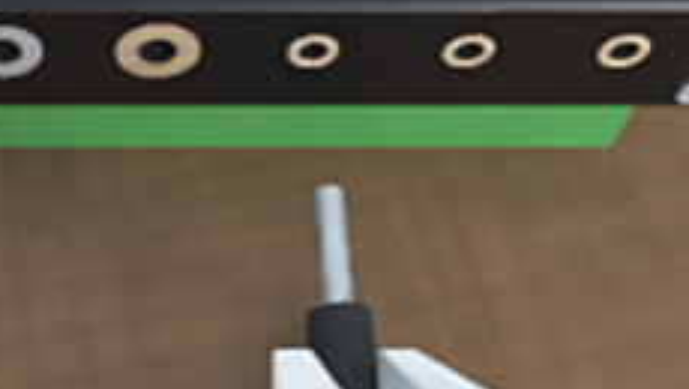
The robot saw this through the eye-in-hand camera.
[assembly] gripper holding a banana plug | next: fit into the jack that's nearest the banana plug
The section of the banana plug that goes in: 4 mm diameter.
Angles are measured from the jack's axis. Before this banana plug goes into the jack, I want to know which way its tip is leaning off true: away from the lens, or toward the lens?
Toward the lens

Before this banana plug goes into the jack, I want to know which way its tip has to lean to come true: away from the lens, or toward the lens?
Away from the lens
